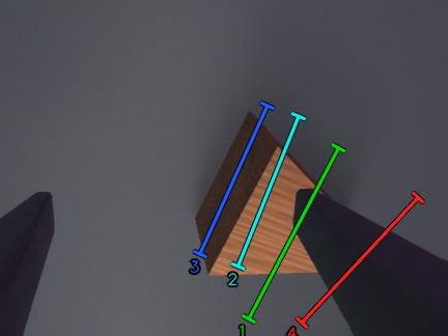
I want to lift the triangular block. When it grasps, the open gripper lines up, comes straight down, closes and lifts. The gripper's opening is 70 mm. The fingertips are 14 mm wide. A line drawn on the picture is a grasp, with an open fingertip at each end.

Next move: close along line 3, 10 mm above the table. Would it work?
Yes
